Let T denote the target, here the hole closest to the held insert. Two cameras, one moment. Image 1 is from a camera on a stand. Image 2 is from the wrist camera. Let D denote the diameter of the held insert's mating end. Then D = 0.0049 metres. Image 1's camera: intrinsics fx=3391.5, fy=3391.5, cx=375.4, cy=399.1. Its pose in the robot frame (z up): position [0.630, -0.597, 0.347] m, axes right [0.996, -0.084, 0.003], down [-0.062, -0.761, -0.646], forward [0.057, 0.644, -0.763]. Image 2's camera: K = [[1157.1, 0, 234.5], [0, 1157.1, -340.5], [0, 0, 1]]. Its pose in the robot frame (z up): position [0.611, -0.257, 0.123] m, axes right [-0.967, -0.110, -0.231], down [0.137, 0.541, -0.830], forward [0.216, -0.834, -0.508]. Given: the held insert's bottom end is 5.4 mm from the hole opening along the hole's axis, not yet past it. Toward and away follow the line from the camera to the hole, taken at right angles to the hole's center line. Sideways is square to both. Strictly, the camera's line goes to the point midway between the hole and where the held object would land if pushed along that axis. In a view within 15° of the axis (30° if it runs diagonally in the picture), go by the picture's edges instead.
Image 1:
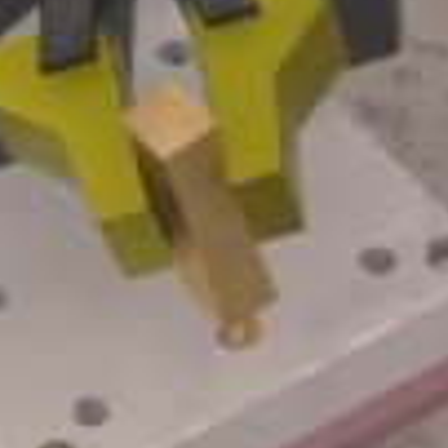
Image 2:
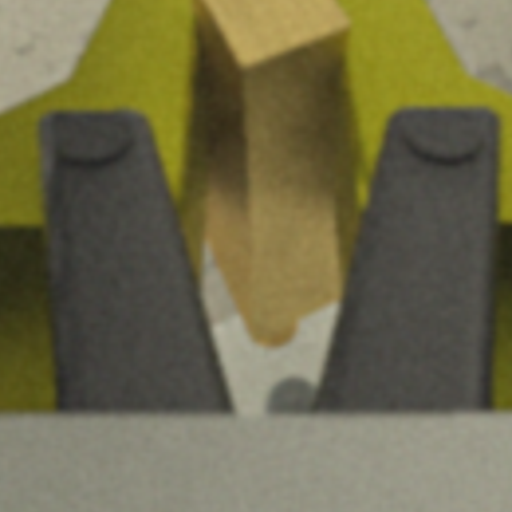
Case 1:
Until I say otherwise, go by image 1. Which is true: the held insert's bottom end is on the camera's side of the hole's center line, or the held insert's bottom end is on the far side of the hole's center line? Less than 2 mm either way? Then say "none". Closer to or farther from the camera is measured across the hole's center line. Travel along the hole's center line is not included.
Camera's side

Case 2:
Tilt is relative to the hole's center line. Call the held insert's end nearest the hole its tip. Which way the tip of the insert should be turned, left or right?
It should be turned to the left.

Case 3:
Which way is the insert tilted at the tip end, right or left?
Right

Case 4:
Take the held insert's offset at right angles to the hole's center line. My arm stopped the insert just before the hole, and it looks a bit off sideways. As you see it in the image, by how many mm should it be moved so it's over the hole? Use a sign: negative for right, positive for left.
+1.1 mm

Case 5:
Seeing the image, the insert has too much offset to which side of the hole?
The right

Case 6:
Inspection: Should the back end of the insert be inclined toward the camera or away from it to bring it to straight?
The back end should be inclined 2° away from the camera.

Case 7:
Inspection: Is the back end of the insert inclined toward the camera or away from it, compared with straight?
The back end is inclined 2° toward the camera.
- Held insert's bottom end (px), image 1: (246, 332)
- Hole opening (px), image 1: (237, 334)
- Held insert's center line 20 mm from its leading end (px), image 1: (209, 232)
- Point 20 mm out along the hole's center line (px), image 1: (232, 228)
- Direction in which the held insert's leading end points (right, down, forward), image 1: [0.20, 0.60, 0.78]
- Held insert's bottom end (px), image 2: (272, 321)
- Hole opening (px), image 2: (292, 407)
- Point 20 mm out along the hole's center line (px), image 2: (239, 278)
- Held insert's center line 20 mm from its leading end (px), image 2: (269, 179)
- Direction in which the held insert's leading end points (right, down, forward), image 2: [0.03, 0.85, 0.52]
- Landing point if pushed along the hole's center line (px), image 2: (284, 353)
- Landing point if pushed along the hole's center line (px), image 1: (247, 360)
